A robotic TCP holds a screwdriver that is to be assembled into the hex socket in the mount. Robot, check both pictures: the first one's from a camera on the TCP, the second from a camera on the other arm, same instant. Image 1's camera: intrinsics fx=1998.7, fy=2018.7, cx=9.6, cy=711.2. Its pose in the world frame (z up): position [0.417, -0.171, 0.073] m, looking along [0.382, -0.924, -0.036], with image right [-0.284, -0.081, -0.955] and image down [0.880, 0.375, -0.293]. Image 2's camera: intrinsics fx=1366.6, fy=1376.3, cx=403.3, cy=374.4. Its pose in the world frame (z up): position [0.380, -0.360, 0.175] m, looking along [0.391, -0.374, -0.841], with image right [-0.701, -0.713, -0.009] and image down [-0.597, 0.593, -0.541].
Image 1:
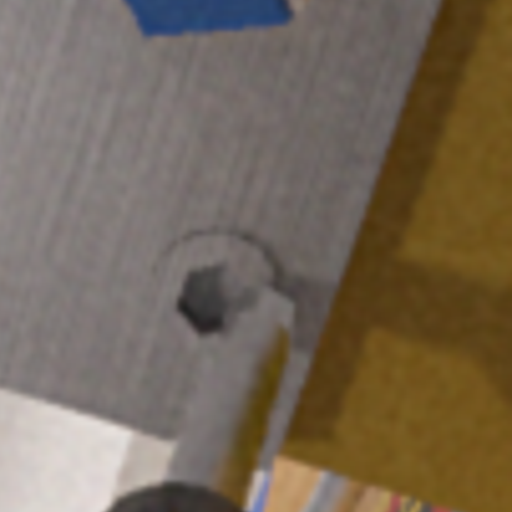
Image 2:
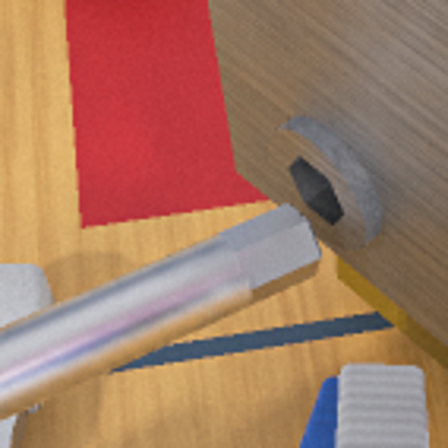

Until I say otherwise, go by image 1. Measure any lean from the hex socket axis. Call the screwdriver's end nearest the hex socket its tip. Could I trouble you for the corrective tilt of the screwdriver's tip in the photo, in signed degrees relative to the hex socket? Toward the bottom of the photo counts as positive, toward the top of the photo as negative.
+9°
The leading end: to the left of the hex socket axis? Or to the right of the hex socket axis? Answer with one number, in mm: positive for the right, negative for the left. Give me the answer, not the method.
6
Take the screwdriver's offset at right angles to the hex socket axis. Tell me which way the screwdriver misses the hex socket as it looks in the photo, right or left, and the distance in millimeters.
Right, 6 millimeters
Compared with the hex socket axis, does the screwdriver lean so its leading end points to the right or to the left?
right
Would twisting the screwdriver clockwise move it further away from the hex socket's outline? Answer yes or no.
No
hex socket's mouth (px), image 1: (213, 299)
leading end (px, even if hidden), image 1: (262, 318)
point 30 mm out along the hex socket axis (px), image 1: (216, 350)
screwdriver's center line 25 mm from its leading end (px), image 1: (237, 394)
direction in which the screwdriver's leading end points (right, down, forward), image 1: [0.22, -0.51, 0.83]
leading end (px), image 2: (305, 238)
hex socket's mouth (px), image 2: (316, 191)
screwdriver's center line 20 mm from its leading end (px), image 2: (153, 305)
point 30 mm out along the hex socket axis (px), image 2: (108, 345)
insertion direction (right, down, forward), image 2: [0.71, -0.59, 0.37]
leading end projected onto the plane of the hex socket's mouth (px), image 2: (319, 227)
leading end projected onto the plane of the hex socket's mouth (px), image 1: (261, 314)
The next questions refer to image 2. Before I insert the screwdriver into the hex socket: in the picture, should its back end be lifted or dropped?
Dropped
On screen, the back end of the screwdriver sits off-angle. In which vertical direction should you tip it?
Down
